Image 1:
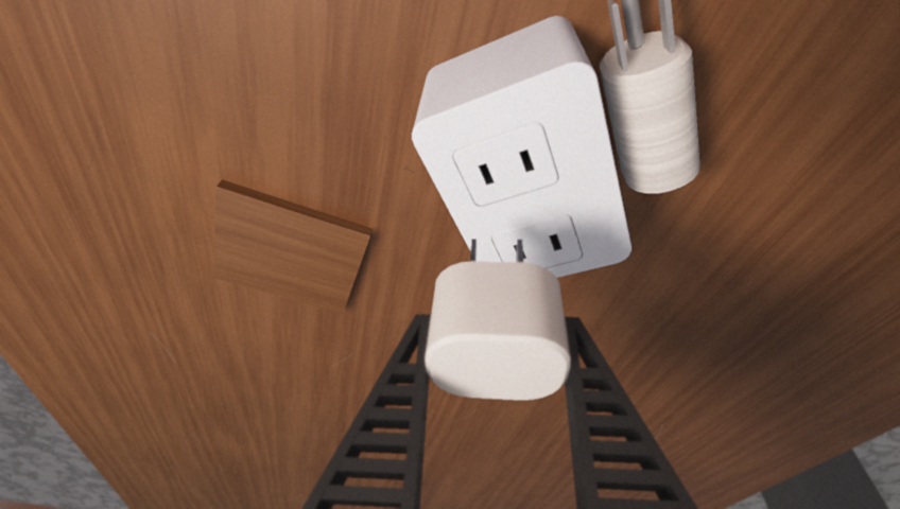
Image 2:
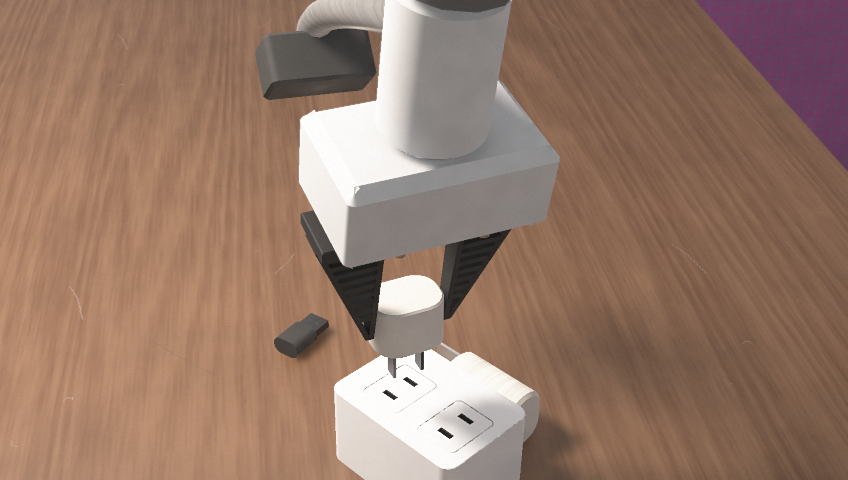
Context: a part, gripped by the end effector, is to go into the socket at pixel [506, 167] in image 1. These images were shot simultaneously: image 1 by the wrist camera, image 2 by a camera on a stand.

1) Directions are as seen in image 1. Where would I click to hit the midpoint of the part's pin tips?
(496, 246)

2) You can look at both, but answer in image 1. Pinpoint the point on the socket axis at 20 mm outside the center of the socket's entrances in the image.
(509, 208)

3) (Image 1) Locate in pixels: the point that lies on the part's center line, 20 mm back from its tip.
(496, 299)

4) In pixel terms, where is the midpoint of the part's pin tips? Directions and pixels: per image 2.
(405, 370)

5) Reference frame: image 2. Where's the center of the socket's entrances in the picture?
(400, 388)

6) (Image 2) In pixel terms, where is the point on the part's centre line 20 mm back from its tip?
(405, 334)

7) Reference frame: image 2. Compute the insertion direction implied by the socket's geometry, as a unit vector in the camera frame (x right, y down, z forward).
[-0.02, 0.83, 0.56]

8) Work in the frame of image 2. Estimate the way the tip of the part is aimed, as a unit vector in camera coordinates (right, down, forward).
[0.00, 0.82, 0.57]

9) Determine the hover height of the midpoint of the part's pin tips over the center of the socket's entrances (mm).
21.3

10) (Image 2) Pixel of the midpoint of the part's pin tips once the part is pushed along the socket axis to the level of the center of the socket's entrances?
(405, 407)

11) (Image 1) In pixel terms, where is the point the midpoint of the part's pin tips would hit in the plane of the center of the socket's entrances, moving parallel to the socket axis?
(495, 201)

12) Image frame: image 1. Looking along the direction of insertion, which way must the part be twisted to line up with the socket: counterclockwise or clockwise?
counterclockwise

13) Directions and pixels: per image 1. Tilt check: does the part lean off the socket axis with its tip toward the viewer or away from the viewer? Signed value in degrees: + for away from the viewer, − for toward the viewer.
0

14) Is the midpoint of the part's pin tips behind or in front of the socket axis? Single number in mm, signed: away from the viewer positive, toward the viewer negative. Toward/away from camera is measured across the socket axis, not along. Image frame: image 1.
12.3

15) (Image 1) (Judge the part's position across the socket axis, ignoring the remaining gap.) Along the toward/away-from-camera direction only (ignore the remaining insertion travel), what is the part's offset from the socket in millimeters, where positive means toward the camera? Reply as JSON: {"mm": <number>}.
{"mm": -12.3}
